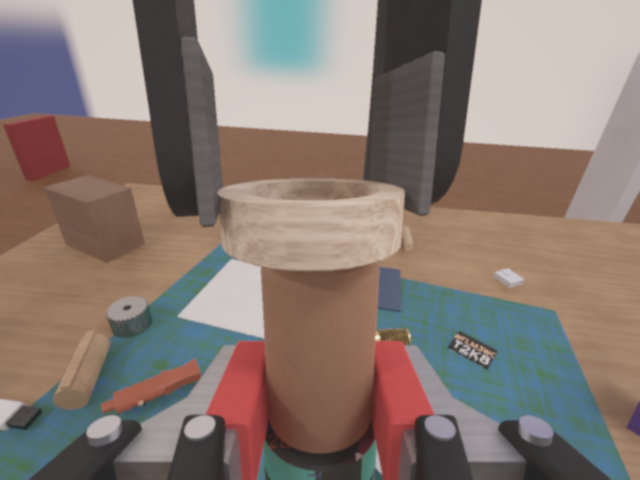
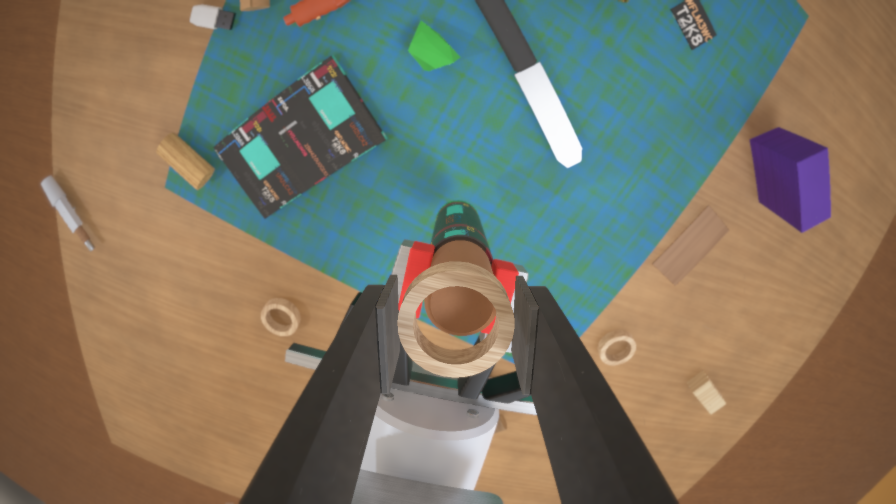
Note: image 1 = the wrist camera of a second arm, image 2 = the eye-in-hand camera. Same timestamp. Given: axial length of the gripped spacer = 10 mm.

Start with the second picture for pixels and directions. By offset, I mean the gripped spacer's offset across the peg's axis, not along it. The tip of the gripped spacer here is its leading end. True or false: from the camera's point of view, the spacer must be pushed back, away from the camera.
False

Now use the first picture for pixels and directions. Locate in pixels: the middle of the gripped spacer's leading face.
[312, 238]

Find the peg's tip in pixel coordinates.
[319, 256]

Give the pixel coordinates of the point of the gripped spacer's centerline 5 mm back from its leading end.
[311, 213]

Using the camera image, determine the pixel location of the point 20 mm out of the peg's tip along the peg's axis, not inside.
[319, 152]

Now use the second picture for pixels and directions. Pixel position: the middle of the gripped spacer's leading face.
[455, 313]

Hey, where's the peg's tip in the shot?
[462, 304]

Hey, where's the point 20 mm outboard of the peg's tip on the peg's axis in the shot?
[463, 331]

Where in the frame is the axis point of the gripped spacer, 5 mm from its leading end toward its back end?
[456, 320]

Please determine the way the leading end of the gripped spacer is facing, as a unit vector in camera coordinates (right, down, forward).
[0.01, -0.25, 0.97]

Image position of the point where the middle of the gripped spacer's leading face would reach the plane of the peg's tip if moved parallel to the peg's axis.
[455, 308]

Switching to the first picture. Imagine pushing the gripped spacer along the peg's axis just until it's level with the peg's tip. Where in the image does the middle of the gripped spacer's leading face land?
[312, 259]
